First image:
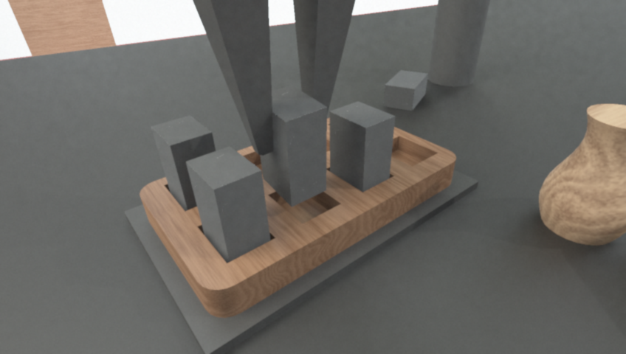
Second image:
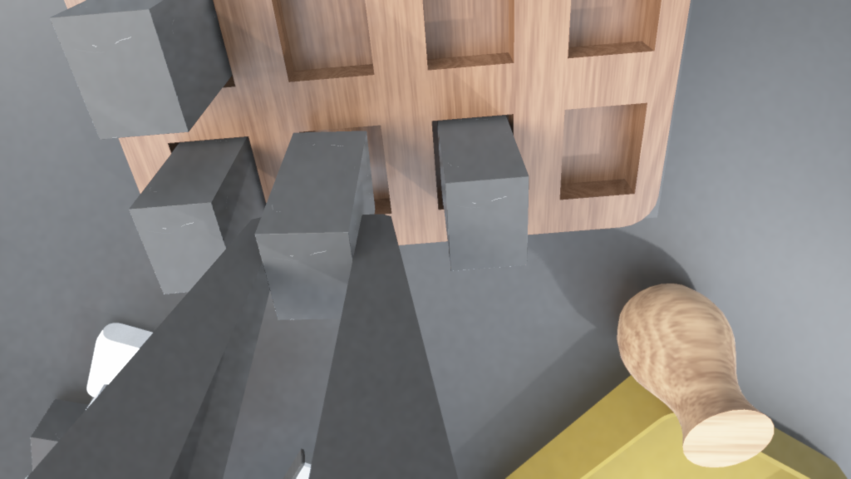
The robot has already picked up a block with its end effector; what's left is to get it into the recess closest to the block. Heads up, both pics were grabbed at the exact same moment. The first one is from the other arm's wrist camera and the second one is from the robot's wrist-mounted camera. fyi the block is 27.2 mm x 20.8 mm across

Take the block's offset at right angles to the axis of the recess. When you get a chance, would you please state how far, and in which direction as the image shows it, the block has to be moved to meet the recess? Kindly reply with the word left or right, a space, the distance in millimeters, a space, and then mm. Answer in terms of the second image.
right 3.5 mm
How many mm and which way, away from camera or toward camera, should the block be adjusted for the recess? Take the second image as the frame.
4.0 mm away from the camera.
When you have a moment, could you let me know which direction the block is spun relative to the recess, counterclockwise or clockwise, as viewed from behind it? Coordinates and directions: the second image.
Clockwise
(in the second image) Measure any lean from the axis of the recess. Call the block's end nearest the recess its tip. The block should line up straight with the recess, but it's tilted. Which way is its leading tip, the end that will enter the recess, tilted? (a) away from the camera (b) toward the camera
b
